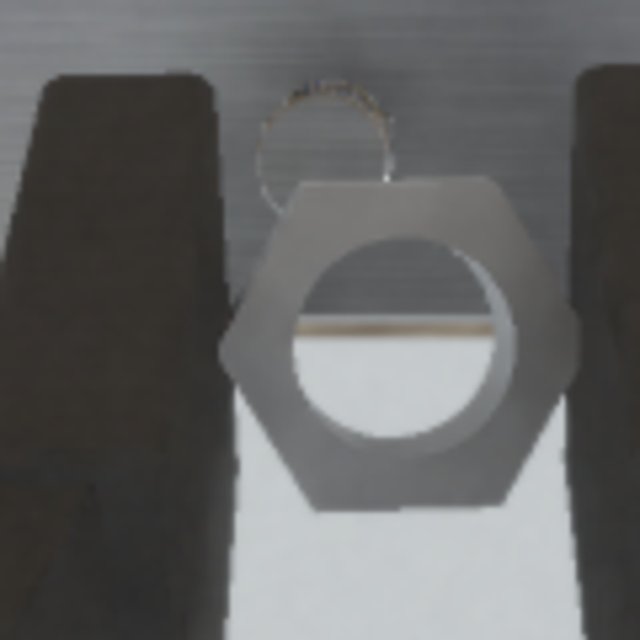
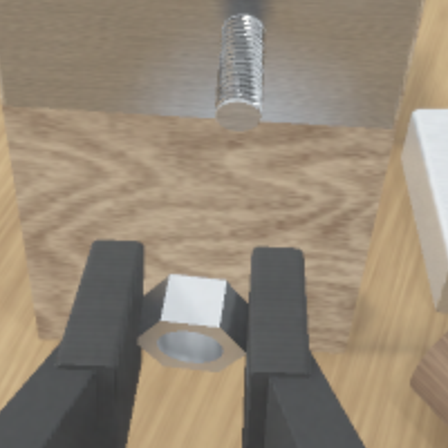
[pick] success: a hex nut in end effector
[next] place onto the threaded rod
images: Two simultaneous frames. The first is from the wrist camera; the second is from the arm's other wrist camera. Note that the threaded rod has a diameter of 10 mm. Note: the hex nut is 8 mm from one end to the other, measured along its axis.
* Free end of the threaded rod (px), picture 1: (323, 162)
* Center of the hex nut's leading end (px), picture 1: (390, 334)
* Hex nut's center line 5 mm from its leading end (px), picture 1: (398, 342)
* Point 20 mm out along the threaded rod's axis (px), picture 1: (314, 185)
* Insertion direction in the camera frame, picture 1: [0.01, -0.16, 0.99]
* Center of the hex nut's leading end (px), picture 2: (198, 300)
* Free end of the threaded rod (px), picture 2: (238, 116)
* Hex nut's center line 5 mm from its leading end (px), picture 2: (193, 327)
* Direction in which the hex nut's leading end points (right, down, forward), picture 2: [0.09, -0.72, 0.69]
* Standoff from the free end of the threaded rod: 46.8 mm
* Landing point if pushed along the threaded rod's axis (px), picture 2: (215, 96)
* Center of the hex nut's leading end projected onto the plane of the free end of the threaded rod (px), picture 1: (391, 241)
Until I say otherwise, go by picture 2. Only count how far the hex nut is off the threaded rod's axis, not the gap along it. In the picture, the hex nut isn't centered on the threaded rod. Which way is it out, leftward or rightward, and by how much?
Leftward, 4.8 mm
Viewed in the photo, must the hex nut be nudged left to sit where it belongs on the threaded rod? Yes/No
No
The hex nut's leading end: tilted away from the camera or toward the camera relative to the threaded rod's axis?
Toward
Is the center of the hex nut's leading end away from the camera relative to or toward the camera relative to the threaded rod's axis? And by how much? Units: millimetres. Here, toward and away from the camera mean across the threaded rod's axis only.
5.6 mm toward
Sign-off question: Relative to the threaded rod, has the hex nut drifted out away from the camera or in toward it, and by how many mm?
In toward the camera, 5.6 mm
